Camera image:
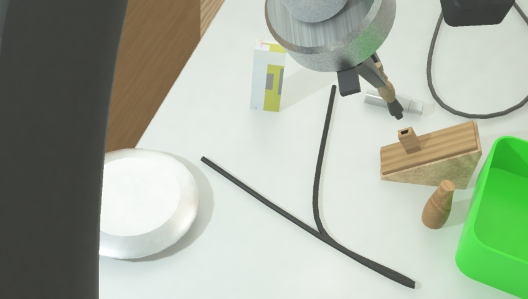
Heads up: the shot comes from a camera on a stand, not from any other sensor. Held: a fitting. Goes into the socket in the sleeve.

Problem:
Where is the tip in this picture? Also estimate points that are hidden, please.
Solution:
(399, 117)
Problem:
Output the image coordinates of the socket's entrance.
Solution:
(404, 132)
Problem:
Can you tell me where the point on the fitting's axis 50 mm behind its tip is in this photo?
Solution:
(387, 91)
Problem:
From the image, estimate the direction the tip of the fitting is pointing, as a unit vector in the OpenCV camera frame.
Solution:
[0.39, 0.40, 0.83]
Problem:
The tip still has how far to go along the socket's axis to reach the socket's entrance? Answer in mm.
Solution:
18.1 mm
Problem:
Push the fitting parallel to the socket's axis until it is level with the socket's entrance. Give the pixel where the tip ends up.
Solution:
(407, 130)
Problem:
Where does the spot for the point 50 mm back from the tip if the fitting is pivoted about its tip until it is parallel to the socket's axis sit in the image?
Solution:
(378, 80)
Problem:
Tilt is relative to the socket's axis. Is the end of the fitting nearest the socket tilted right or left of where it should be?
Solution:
left
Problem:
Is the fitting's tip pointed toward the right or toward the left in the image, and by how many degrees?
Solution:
Toward the left, 2°
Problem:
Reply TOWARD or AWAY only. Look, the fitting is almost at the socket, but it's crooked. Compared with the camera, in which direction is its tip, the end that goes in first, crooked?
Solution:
AWAY
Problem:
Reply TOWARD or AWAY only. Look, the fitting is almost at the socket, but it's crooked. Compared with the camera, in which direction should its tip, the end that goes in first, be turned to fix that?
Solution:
TOWARD
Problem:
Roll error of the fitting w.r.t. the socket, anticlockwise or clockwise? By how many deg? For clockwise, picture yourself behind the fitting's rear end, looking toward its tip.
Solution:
Unclear from this view: probably between 9° anticlockwise and 50° anticlockwise. I'd look again from closer, or from another side.
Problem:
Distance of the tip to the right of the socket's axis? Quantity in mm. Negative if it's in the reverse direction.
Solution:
2.7
